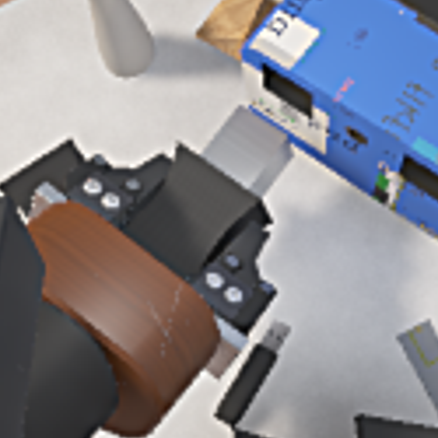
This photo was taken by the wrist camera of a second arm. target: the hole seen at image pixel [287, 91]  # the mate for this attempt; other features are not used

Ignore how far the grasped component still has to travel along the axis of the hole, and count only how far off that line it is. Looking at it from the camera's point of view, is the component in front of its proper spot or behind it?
behind
